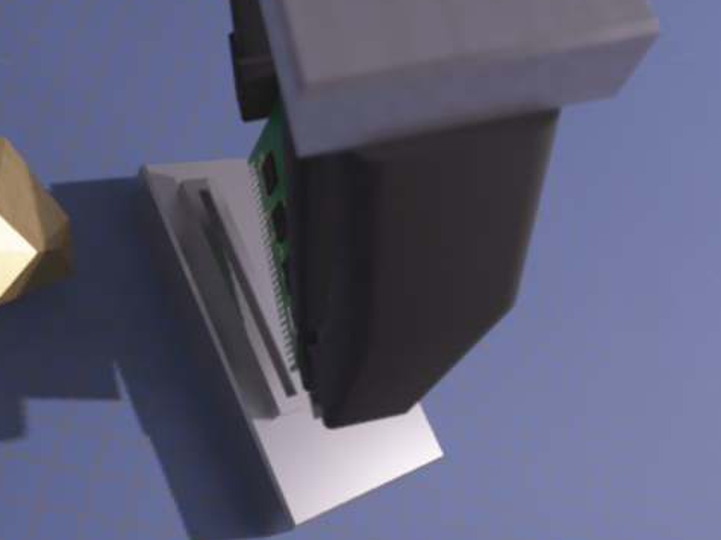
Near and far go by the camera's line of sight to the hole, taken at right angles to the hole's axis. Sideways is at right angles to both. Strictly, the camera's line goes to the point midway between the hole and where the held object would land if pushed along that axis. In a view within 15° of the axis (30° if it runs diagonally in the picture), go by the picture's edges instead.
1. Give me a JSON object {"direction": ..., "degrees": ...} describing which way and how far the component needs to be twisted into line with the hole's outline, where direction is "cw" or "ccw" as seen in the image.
{"direction": "ccw", "degrees": 12.2}

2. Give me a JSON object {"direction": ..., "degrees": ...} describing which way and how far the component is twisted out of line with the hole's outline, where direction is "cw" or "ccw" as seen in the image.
{"direction": "cw", "degrees": 12.2}

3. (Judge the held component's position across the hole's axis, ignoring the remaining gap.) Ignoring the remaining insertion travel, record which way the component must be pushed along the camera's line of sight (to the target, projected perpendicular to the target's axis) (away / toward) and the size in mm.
Toward, 6.5 mm

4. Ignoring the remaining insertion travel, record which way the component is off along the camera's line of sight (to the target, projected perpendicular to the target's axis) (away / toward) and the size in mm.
Away, 6.5 mm

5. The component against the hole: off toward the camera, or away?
away

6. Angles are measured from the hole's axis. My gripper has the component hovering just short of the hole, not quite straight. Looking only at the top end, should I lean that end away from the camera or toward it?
Away from the camera.

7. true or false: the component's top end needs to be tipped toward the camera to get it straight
false
